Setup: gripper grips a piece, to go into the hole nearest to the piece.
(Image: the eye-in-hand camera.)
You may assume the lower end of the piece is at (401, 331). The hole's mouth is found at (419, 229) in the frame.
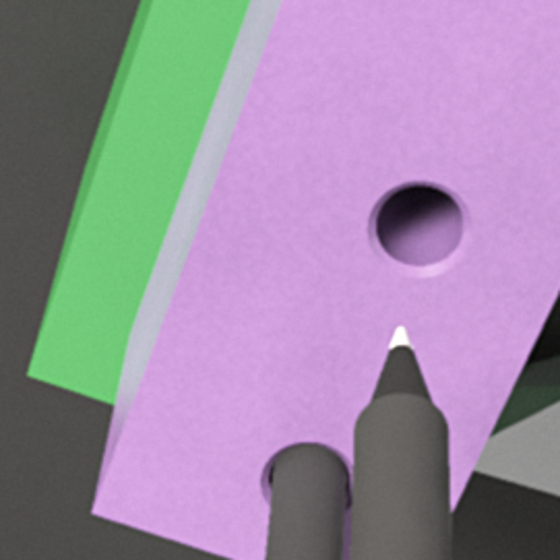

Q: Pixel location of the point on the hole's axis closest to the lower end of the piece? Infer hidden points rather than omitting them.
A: (419, 368)

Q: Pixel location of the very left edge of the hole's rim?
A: (375, 230)

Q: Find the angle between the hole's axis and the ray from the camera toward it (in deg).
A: 26

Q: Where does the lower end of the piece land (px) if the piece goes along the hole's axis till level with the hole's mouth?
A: (403, 194)

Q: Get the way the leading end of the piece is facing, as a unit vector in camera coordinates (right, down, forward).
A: [0.03, -0.67, 0.74]

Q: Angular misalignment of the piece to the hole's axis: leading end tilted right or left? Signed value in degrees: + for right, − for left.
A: 0

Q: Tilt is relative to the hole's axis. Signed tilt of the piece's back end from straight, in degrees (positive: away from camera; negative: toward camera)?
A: +6°

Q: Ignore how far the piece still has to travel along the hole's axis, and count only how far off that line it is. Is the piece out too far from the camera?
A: No

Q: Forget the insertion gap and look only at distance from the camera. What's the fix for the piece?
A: Move it away from the camera.

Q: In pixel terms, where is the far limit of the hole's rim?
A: (419, 270)

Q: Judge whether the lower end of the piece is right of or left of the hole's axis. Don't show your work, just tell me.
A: Left

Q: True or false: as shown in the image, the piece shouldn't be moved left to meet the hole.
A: True

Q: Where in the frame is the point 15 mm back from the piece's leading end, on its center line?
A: (401, 434)

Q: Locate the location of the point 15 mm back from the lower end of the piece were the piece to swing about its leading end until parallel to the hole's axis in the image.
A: (400, 419)
